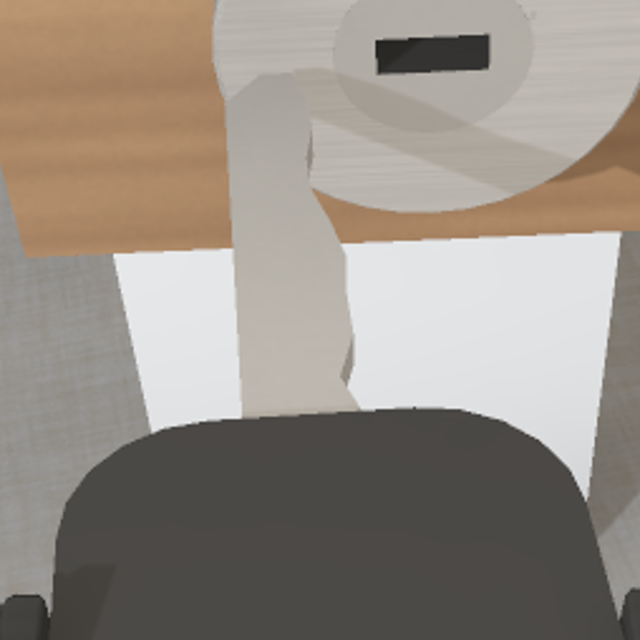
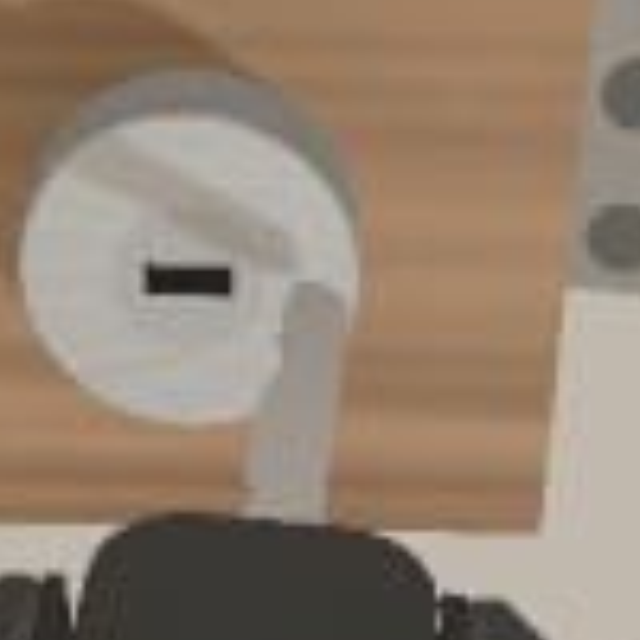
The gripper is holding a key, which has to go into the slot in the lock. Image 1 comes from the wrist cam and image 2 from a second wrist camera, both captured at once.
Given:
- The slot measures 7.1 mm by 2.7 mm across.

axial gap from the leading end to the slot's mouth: 2.3 mm
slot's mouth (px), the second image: (189, 280)
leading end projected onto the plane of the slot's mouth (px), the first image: (277, 66)
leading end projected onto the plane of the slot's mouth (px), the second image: (310, 279)
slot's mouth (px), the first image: (432, 54)
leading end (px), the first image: (276, 88)
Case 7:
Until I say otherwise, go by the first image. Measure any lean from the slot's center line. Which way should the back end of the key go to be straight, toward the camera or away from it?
Away from the camera, by 6.2°.
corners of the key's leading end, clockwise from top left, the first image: (260, 74), (291, 72), (292, 102), (261, 104)
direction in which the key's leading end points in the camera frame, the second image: [0.08, -0.68, 0.73]
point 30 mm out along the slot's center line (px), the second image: (164, 474)
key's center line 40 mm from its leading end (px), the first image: (327, 585)
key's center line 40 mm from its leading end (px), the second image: (257, 624)
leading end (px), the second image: (309, 292)
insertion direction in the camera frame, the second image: [0.00, -0.60, 0.80]
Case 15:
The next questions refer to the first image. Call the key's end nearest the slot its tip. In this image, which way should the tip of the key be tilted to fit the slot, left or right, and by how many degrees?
Right, 4.3 degrees
